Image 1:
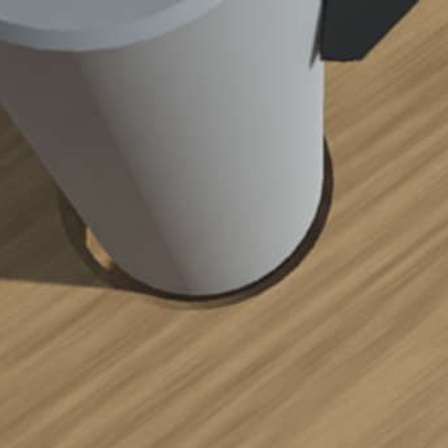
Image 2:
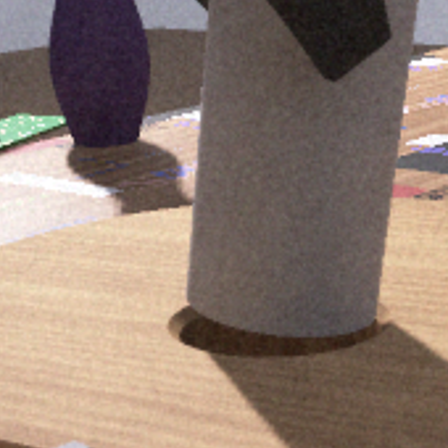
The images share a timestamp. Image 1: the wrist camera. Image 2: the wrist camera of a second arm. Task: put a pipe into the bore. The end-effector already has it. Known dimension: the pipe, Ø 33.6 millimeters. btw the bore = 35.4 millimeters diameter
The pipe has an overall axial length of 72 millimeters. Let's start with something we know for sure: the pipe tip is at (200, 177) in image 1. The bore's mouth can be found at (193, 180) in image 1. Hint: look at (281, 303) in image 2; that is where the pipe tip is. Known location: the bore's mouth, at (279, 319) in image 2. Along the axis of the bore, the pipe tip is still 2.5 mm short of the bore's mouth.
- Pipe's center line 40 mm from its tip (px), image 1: (156, 38)
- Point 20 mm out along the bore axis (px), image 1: (187, 104)
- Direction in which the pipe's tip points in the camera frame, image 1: [0.16, 0.15, 0.97]
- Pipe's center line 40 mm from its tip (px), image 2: (305, 74)
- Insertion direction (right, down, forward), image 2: [0.04, 0.93, 0.36]
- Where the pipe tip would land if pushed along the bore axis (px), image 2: (281, 317)
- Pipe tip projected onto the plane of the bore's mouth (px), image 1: (201, 186)

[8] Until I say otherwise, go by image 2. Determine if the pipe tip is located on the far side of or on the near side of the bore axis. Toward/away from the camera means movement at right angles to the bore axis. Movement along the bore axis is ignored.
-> Far side

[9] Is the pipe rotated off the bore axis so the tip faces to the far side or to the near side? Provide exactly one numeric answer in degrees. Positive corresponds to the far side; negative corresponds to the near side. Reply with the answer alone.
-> +1

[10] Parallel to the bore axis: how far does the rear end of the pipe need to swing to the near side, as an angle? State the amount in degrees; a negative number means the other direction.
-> -1

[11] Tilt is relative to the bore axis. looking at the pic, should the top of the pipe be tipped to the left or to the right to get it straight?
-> left

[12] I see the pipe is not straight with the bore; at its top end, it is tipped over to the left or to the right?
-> It is tipped to the right.

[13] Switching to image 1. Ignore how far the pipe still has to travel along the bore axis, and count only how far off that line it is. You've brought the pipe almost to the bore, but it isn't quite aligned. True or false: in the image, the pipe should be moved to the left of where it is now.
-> True

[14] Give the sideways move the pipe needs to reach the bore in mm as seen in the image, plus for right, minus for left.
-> -1 mm
